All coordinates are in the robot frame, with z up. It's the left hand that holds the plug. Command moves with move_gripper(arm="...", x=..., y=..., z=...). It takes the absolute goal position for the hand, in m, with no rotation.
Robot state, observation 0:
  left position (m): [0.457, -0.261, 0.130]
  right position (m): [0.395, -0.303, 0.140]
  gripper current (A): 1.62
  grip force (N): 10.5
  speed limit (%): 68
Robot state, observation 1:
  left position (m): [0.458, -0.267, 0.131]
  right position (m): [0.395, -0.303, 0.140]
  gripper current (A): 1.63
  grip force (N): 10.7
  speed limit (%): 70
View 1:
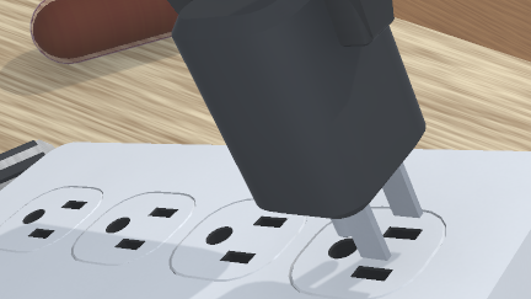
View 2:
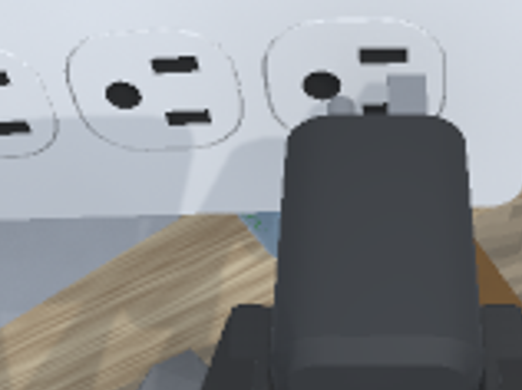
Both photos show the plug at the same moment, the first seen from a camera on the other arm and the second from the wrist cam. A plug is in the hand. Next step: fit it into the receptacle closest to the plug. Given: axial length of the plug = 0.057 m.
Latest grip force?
10.7 N

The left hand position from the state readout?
[0.458, -0.267, 0.131]
